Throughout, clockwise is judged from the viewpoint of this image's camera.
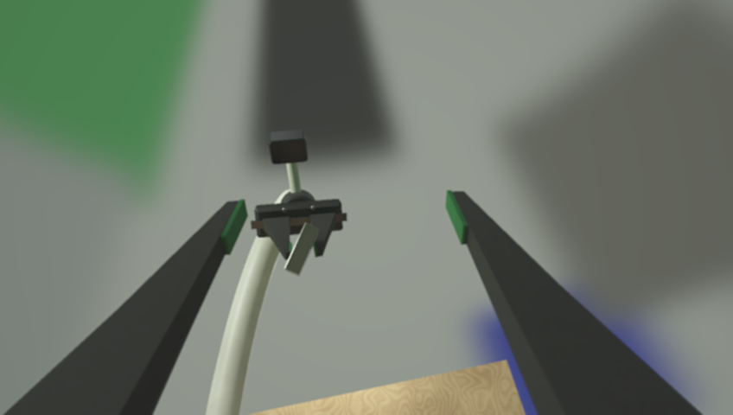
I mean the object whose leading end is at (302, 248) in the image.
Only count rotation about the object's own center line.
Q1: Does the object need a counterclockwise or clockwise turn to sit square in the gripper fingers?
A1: Counterclockwise
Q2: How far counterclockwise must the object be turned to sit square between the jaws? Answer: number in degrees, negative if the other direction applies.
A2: +29
